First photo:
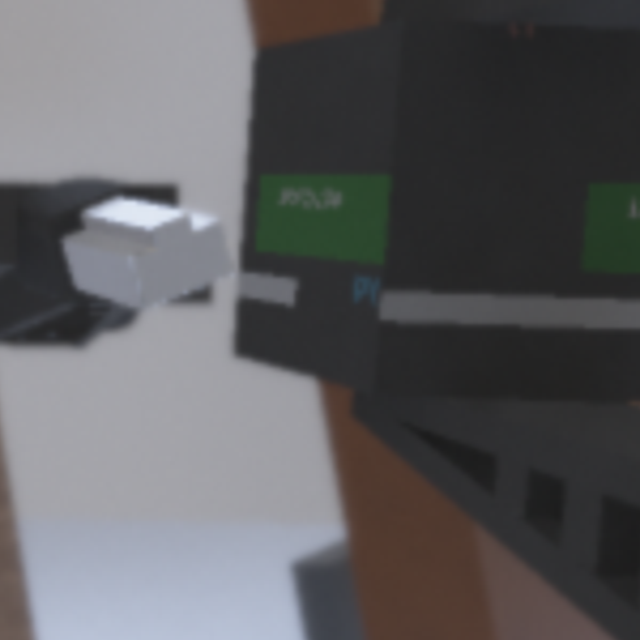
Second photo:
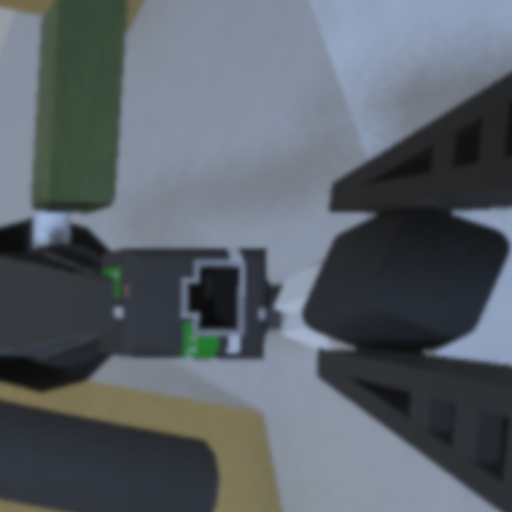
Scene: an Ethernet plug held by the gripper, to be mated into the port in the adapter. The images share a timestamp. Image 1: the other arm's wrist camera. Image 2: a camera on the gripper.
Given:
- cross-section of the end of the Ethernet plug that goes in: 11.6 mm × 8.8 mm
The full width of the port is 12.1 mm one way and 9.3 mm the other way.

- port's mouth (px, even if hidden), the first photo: (335, 251)
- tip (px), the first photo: (183, 265)
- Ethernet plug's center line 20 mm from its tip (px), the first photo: (88, 240)
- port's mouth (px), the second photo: (218, 298)
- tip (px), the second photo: (317, 307)
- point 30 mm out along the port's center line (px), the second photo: (295, 296)
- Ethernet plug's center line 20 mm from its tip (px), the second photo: (384, 287)
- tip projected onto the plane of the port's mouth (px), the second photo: (237, 306)
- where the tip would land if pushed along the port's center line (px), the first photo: (350, 289)

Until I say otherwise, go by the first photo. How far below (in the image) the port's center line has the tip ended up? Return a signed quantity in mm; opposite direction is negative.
3

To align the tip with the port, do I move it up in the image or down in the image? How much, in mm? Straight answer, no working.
3 mm up

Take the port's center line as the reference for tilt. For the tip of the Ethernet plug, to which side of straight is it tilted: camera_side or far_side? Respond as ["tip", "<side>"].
["tip", "far_side"]

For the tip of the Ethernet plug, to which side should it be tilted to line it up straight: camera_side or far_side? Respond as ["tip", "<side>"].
["tip", "camera_side"]

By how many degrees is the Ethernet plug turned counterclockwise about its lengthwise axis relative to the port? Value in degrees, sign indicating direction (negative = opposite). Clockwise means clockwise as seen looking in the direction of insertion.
-23

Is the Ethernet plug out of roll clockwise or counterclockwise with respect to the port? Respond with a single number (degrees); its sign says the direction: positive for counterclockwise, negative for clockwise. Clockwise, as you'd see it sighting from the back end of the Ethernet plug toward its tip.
-23

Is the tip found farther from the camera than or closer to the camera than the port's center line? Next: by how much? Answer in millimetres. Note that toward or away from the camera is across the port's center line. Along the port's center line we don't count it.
2 mm farther

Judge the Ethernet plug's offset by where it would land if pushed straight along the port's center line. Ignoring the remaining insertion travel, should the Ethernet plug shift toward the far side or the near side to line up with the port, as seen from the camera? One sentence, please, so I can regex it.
It should shift toward the near side.

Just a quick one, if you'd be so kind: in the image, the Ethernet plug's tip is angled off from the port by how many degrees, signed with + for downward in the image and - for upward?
+4°
